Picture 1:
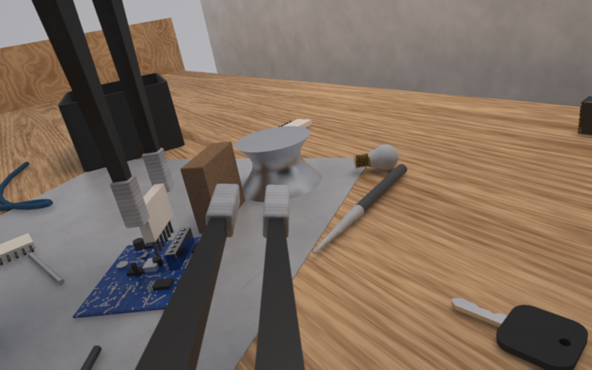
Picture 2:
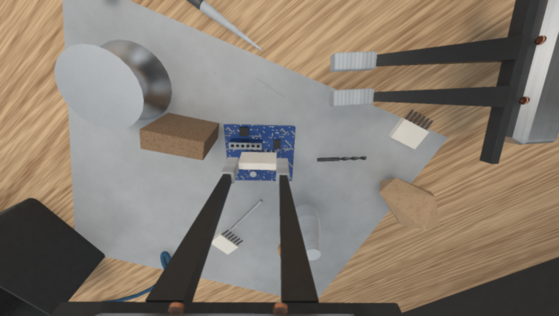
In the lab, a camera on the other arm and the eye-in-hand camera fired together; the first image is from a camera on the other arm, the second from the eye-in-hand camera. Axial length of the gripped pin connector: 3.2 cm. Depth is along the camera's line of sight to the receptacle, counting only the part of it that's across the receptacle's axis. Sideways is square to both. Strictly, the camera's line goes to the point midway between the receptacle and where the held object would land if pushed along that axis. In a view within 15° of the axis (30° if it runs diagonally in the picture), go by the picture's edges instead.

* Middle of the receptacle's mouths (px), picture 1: (177, 240)
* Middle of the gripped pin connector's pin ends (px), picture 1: (165, 243)
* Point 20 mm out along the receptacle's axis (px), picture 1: (168, 212)
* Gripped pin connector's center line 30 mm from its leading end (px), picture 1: (150, 198)
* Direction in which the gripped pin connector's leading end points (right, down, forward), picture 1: [0.17, 0.90, 0.40]
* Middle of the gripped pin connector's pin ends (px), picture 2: (260, 150)
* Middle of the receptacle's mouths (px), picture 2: (245, 146)
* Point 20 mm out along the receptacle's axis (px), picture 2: (242, 155)
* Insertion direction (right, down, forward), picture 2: [-0.01, -0.46, 0.89]
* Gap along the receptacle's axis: 7 mm
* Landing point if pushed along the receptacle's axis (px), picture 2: (260, 147)
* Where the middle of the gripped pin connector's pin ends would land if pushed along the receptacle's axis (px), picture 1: (168, 253)

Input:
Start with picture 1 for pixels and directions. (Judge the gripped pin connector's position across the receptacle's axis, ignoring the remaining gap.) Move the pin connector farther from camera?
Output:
Yes

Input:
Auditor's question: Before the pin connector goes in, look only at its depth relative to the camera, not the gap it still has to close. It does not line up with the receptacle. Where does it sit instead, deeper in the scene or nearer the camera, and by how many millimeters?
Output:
Nearer the camera, 13 mm

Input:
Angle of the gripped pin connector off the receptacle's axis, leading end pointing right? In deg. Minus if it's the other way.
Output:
0

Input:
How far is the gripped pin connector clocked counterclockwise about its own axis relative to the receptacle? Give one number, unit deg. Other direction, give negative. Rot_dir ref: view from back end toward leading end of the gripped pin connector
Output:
0
